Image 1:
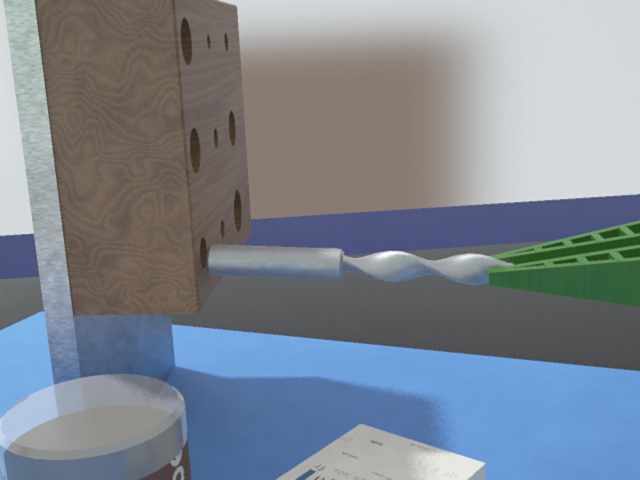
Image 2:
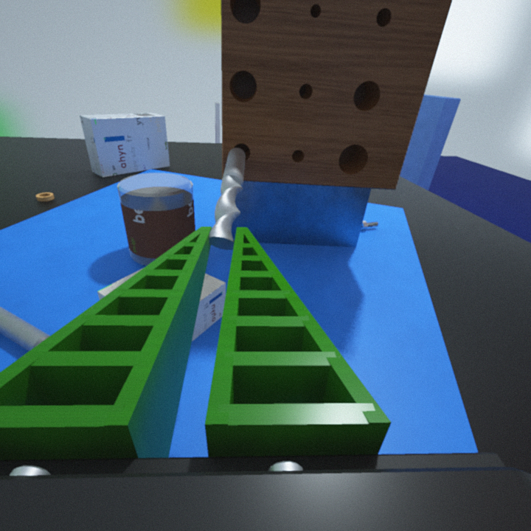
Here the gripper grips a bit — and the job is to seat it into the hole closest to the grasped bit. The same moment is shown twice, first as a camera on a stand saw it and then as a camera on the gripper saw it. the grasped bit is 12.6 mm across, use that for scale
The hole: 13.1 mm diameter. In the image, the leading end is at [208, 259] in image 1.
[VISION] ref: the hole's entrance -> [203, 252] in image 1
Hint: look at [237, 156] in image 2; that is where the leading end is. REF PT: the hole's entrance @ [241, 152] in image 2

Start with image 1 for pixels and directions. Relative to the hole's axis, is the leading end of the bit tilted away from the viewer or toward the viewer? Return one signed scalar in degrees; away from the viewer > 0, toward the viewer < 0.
-1
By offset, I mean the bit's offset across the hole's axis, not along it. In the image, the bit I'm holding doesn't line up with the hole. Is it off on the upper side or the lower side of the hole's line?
lower
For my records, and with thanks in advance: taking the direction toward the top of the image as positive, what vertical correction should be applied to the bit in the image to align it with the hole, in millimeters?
+2.8 mm
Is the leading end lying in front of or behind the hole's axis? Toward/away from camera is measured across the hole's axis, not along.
in front
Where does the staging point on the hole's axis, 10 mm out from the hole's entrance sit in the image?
[227, 252]
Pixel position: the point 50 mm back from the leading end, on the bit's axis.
[329, 263]
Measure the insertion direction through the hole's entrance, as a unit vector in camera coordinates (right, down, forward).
[-1.00, 0.03, 0.08]
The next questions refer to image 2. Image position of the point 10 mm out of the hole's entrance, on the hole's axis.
[241, 155]
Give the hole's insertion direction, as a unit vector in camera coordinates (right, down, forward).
[-0.03, -0.53, 0.85]
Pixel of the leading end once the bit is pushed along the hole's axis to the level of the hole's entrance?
[237, 155]
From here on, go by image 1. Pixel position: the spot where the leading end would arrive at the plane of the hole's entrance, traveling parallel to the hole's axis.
[202, 259]
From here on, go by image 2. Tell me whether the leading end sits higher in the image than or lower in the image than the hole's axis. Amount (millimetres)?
lower, 1.8 mm
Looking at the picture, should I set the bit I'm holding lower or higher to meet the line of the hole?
higher
